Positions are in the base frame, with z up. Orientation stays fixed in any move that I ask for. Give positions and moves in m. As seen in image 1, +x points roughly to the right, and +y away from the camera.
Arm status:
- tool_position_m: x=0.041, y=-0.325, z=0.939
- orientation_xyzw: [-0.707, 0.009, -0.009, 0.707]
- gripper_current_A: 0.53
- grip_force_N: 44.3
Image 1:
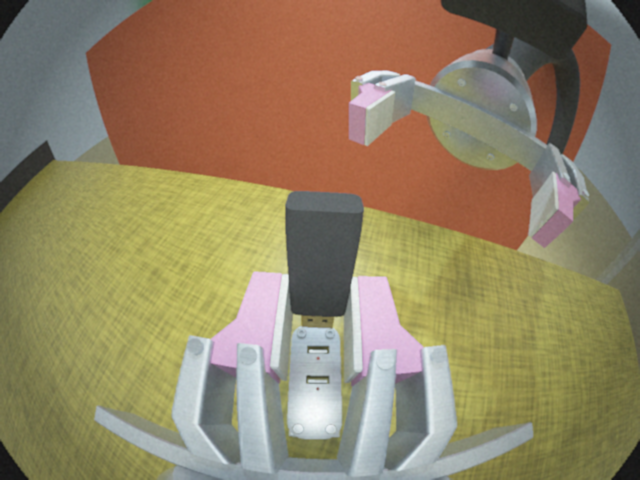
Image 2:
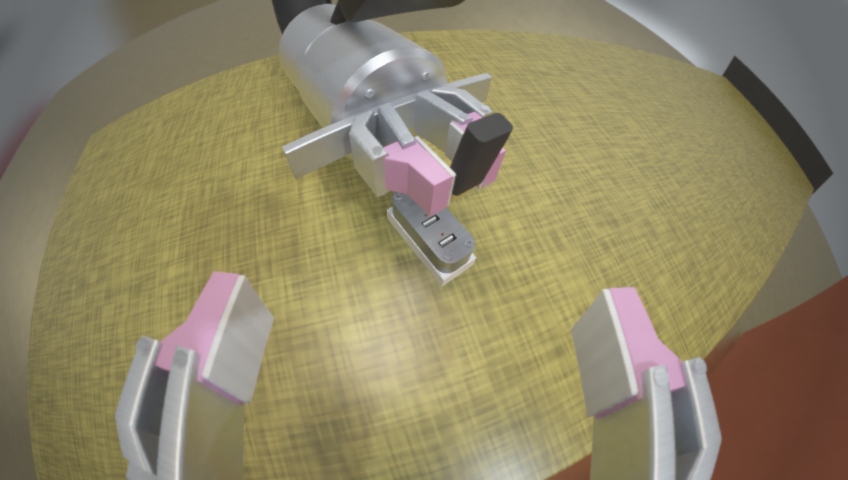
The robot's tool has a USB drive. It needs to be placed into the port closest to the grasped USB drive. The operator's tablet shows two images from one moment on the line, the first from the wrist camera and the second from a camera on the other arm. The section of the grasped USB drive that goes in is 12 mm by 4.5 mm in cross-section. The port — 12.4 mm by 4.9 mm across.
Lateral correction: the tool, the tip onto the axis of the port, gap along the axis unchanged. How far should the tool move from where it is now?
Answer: x=0.001, y=0.002, z=0.000

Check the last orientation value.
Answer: [-0.707, 0.009, -0.009, 0.707]
